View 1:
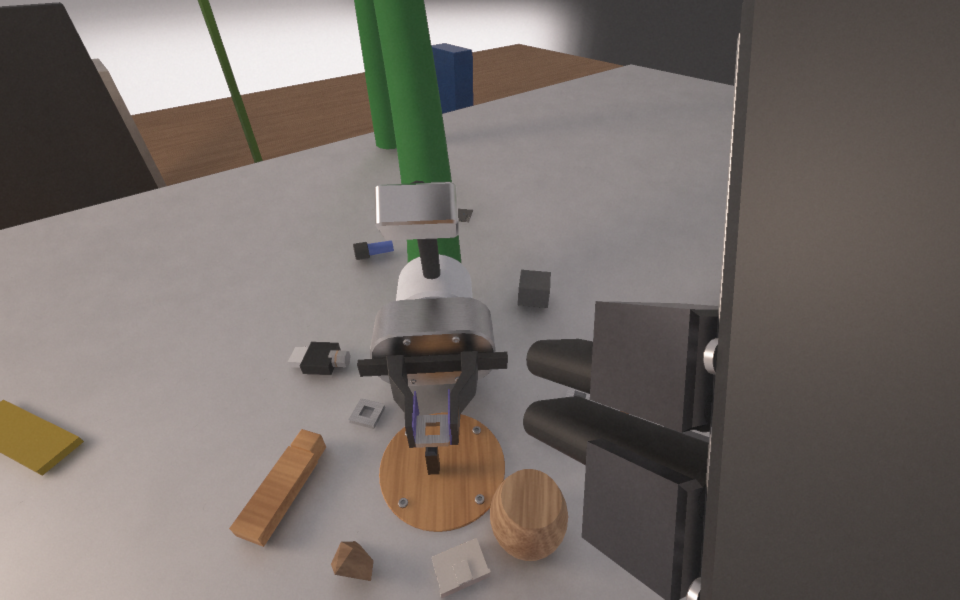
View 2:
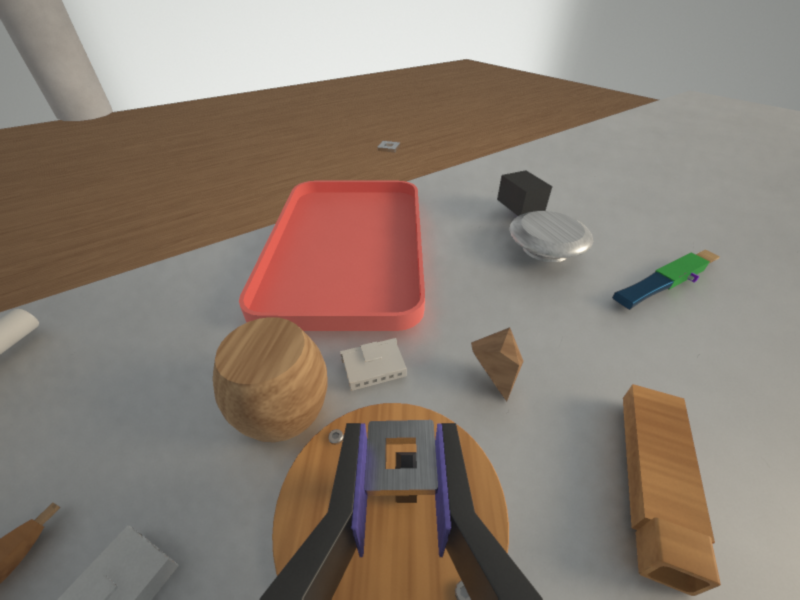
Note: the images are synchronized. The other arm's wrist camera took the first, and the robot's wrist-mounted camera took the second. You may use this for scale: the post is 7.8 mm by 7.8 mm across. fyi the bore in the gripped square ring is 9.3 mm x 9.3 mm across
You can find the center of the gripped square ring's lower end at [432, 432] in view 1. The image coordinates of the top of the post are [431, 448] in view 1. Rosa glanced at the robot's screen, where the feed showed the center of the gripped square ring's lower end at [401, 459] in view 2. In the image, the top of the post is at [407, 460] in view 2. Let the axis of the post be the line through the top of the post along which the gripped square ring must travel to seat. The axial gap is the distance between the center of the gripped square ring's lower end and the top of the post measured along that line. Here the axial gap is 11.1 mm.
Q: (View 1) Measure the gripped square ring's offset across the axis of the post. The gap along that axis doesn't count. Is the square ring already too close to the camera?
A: No
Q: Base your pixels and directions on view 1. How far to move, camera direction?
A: 4.1 mm toward the camera.
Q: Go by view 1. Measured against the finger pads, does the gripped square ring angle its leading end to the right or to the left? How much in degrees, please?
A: Hard to tell from this view: somewhere between 14 degrees left and 20 degrees right. I'd look again from closer, or from another side.
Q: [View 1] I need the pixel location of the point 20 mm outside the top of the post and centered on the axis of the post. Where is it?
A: [428, 430]
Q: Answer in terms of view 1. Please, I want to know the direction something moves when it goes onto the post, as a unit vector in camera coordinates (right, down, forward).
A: [0.00, 0.76, 0.65]
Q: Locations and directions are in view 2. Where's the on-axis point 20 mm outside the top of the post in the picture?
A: [407, 430]
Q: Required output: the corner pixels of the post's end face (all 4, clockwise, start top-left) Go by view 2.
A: [401, 454], [413, 455], [413, 467], [400, 467]
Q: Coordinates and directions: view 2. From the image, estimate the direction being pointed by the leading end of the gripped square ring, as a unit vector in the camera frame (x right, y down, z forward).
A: [0.04, 0.74, 0.67]
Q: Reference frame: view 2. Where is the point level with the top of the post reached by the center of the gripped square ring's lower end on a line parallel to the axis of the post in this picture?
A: [401, 474]
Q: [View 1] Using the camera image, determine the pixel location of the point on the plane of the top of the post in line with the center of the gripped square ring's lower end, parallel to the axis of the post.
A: [434, 442]
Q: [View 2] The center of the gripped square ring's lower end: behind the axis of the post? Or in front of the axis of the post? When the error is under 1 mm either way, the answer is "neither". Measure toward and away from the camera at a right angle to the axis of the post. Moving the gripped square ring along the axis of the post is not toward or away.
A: In front
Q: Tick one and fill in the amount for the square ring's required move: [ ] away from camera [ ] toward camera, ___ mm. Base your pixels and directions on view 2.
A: Away from camera, 4.5 mm
